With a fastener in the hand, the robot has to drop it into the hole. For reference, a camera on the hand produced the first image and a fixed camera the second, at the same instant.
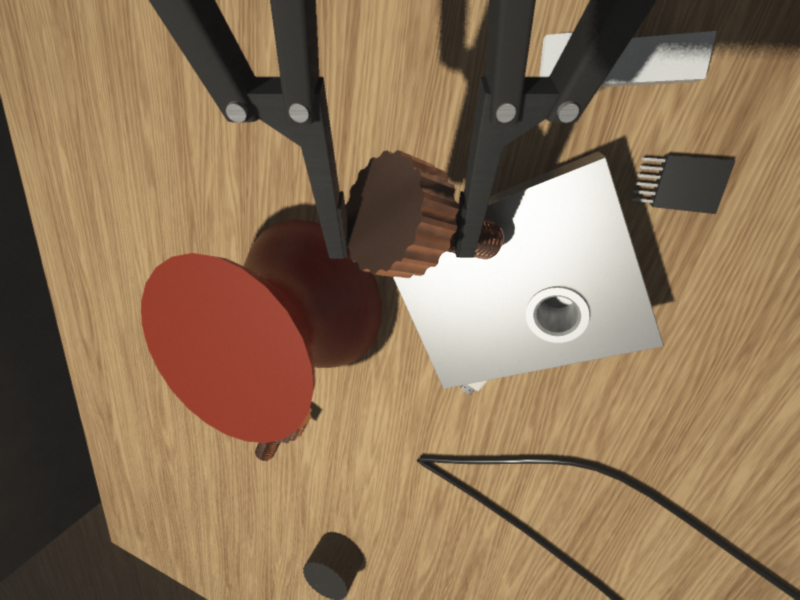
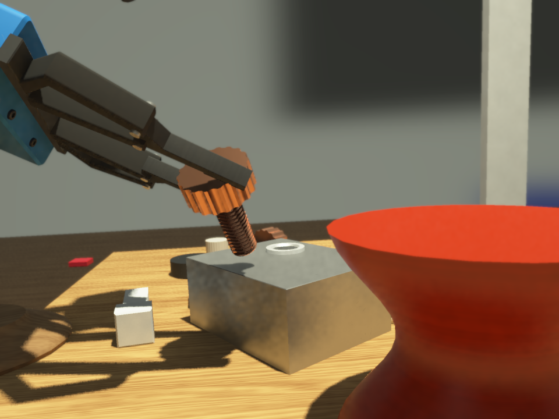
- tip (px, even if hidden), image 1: (487, 241)
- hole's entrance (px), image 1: (556, 316)
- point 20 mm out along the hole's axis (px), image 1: (555, 336)
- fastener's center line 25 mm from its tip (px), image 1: (448, 230)
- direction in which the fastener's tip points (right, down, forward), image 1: [0.73, 0.06, 0.68]
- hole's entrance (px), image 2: (285, 246)
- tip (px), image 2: (244, 247)
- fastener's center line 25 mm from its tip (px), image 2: (231, 216)
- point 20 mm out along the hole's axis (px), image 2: (283, 217)
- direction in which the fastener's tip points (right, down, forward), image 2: [0.24, 0.74, 0.63]
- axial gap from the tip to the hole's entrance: 8.8 mm
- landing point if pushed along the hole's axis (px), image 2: (245, 261)
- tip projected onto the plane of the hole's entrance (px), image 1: (491, 236)

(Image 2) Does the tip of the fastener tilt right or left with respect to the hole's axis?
right

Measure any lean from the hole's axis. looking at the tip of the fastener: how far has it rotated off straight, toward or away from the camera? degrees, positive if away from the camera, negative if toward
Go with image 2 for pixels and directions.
+32°

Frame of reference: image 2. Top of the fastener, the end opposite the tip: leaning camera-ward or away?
Camera-ward

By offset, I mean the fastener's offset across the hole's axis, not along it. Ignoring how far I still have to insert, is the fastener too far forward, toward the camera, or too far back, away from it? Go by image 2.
It's too far forward.

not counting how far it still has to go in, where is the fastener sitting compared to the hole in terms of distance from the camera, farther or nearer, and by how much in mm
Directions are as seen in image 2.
nearer, 36.7 mm
